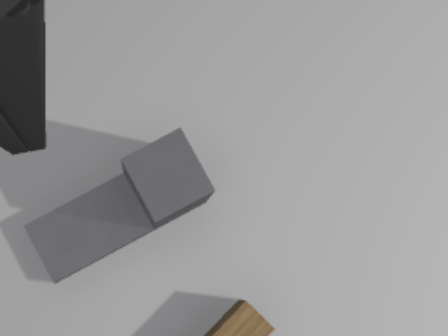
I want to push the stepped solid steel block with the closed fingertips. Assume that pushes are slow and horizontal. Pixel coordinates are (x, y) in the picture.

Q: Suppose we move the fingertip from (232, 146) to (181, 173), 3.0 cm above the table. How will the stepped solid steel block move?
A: It slides along with almost no turn.

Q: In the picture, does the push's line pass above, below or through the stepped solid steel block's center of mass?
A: Through it

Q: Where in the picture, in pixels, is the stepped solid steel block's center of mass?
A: (144, 195)

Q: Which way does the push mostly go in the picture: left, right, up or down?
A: left
